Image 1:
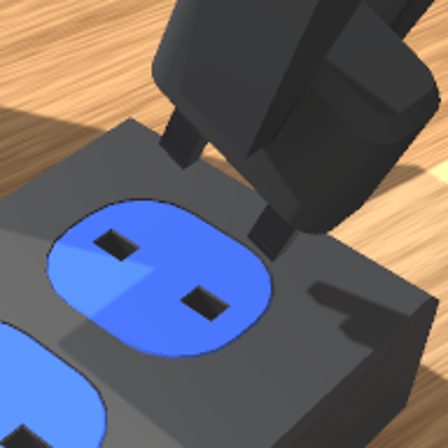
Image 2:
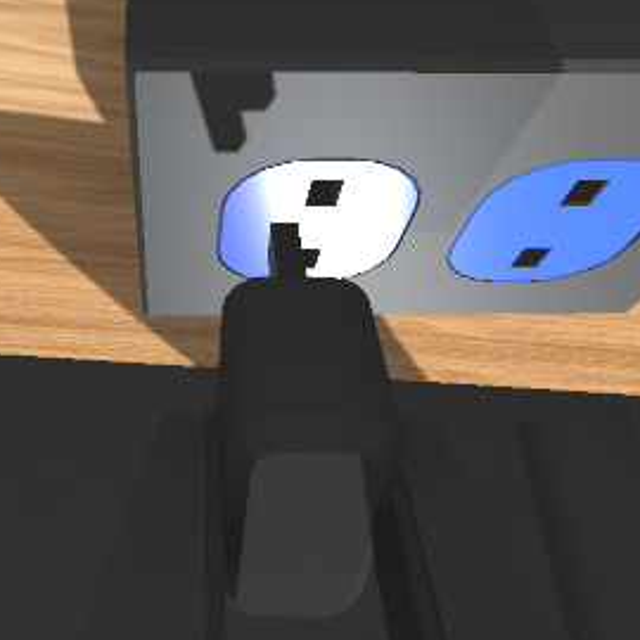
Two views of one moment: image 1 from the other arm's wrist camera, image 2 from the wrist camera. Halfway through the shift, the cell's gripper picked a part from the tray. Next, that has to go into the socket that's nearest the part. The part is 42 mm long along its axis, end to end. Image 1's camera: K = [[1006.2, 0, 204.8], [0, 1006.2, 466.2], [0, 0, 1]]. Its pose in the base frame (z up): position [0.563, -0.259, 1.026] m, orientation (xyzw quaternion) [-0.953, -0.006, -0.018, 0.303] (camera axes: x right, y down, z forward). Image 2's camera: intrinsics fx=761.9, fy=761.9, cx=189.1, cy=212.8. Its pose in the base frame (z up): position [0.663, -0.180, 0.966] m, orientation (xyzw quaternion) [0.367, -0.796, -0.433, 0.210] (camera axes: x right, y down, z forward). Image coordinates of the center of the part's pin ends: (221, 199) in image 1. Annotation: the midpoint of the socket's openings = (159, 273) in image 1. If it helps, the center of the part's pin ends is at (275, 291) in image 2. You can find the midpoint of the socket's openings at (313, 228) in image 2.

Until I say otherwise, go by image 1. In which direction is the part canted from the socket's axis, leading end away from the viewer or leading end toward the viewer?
away
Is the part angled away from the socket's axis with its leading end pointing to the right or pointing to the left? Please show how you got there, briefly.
Leading end at (221, 199)
10 mm back along its center line: (242, 163)
If it were straight, that would be at (224, 151)
The difference has a component of 18.1 px to the right
At about 6.11 px/mm, that's 18.1 / 6.11 = 3.0 mm
Its back end leans asin(3.0 / 10) = 17° that way, so its leading end points to the left
Final answer: left
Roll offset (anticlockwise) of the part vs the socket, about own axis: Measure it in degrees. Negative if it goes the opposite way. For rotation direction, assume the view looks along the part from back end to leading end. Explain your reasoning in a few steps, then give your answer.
Across its leading end, its midline runs from (165, 140) to (278, 258)
Matched to the socket, that would run from (165, 140) to (278, 258)
So it's rolled about 0°
Final answer: 0
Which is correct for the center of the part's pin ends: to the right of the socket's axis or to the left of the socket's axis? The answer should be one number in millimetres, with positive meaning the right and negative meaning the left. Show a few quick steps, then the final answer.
Leading end at (221, 199), socket at (159, 273)
Gap along the axis ≈ 15.5 mm
Pushed straight in, it lands at (217, 266)
Its miss has a component of 57.1 px to the right
Scale that way ≈ 5.45 px/mm
Offset = 57.1 / 5.45 = 10.5 mm
Final answer: 10.5
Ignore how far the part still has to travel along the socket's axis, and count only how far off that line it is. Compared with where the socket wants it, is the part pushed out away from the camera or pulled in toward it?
Pushed out
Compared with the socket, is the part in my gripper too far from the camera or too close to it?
It's too far from the camera.
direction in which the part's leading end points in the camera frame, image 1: [-0.33, 0.36, 0.87]
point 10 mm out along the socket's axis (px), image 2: (319, 279)
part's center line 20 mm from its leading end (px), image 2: (286, 391)
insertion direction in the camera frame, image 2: [-0.02, -0.84, 0.54]
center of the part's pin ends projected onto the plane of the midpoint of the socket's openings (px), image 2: (268, 209)
